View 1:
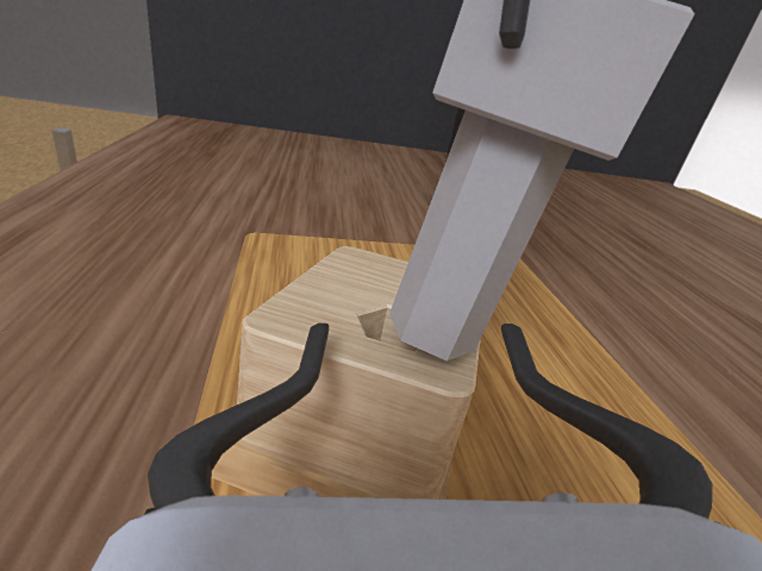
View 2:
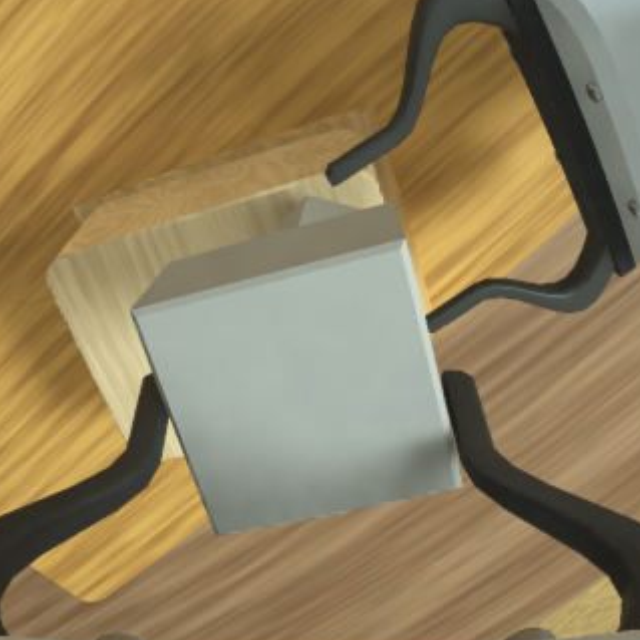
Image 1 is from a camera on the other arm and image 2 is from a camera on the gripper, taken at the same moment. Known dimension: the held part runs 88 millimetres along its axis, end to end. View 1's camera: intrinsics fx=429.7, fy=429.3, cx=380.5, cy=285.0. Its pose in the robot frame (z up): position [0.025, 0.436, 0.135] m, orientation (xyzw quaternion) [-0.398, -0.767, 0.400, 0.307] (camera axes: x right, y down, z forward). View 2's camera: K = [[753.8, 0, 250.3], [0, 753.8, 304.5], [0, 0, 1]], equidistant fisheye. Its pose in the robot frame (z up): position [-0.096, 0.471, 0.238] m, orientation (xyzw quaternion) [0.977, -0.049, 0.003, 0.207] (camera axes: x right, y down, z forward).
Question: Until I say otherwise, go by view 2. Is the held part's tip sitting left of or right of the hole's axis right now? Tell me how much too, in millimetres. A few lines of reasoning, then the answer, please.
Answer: Tip at [322, 247], hole at [293, 288]
Gap along the axis ≈ 7.2 mm
Pushed straight in, it lands at [322, 237]
Its miss has a component of 28.0 px right
Scale that way ≈ 3.8 px/mm
Offset = 28.0 / 3.8 = 7.4 mm
So: right, 7.4 mm
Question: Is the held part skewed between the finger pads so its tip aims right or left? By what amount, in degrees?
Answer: right, 5°
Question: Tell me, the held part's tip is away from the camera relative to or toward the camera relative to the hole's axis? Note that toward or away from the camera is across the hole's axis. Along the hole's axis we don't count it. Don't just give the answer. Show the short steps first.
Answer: View 2: tip at [322, 247], hole at [293, 288]
View 1: tip at [431, 332], hole at [399, 325]
Let g be the gap along the axis, d the offset away from view 2's camera, and s the offset to the right in view 2
s ≈ 7.4 mm
In view 2 it looks -10.6 mm out along the axis: 0.42 g + 0.91 d - 0.04 s = -10.6
In view 1 it looks 0.3 mm out along the axis: 0.88 g + 0.21 d - 0.42 s = 0.3
Solving: g = 7.4 mm, d = -14.7 mm
So: toward
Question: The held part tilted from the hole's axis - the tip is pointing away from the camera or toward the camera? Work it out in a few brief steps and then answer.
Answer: If it were straight, the held part would be seen about 22° from end-on
It's seen about 15° from end-on
Its tail end leans 22 - 15 = 7° toward the camera, so its tip points away from the camera
So: away
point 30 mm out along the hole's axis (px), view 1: [418, 242]
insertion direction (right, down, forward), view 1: [-0.18, 0.90, 0.39]
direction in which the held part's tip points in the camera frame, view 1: [-0.30, 0.86, 0.41]
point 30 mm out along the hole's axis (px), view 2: [289, 342]
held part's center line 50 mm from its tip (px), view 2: [314, 314]
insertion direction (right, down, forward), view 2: [0.08, -0.44, 0.90]
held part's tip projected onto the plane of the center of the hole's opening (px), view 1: [425, 352]
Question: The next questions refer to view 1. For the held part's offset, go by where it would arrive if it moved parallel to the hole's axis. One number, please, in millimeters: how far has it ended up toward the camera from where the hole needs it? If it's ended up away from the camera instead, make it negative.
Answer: +12.6 mm
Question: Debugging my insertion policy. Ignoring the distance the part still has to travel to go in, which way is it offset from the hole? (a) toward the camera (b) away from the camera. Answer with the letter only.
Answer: a
